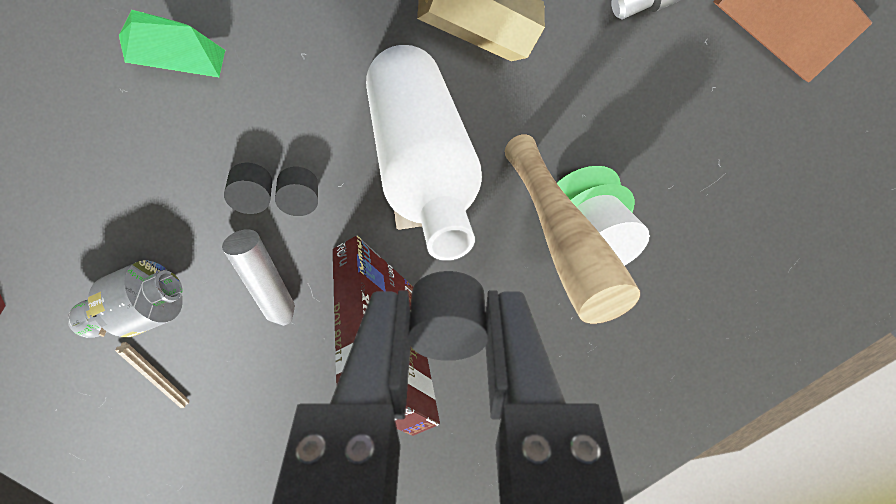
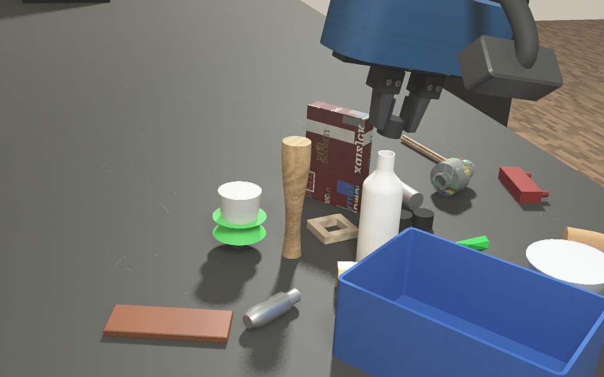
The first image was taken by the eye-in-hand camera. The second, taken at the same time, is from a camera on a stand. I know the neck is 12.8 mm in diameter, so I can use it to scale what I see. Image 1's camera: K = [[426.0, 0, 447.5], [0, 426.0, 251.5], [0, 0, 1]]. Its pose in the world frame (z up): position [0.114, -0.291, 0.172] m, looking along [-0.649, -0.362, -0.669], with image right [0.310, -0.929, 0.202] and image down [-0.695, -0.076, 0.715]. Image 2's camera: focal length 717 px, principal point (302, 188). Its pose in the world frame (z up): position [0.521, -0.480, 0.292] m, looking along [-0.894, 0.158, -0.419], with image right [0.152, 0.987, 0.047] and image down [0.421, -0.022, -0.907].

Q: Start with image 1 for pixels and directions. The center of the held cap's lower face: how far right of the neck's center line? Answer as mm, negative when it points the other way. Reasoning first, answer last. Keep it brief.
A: Leading end at (448, 294), neck at (451, 244)
Gap along the axis ≈ 12.4 mm
Pushed straight on, it lands at (438, 259)
Its miss has a component of 16.1 px left
Scale that way ≈ 3.7 px/mm
Offset = 16.1 / 3.7 = 4.4 mm
=> -4.4

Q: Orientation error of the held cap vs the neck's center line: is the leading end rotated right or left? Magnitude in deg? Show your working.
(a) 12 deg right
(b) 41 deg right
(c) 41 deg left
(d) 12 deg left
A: Leading end at (448, 294)
10 mm back along its center line: (448, 327)
If it were straight, that would be at (456, 327)
The difference has a component of 8.2 px left
At about 4.2 px/mm, that's 8.2 / 4.2 = 2.0 mm
Its back end leans asin(2.0 / 10) = 12° that way, so its leading end points right
=> a

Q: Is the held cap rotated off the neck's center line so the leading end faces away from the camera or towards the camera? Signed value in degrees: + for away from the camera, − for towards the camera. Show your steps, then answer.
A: Leading end at (448, 294)
10 mm back along its center line: (448, 327)
If it were straight, that would be at (456, 327)
The difference has a component of 1.4 px towards the camera
At about 2.27 px/mm, that's 1.4 / 2.27 = 0.6 mm
Its back end leans asin(0.6 / 10) = 3° that way, so its leading end points away from the camera
=> 3

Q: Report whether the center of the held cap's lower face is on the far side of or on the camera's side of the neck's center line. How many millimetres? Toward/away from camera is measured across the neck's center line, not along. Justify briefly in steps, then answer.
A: Image 1: leading end at (448, 294), neck at (451, 244)
Image 2: leading end at (388, 134), neck at (386, 153)
Let g be the gap along the axis, d the offset away from image 1's camera, and s the offset to the right in image 1
s ≈ -4.4 mm
In image 1 it looks 12.0 mm out along the axis: 0.73 g + 0.68 d + 0.02 s = 12.0
In image 2 it looks -0.1 mm across the axis (right is positive): -0.72 d - 0.7 s = -0.1
Solving: g = 12.4 mm, d = 4.4 mm
=> Far side, 4.4 mm
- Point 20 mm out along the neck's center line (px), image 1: (469, 304)
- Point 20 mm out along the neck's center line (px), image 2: (389, 127)
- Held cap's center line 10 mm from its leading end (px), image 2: (392, 122)
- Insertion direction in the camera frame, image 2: [-0.05, 0.91, 0.42]
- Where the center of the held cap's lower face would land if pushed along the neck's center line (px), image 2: (386, 150)

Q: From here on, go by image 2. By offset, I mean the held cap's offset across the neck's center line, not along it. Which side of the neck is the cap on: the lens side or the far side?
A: the far side

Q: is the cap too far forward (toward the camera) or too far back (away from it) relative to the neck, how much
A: too far back, 6.2 mm
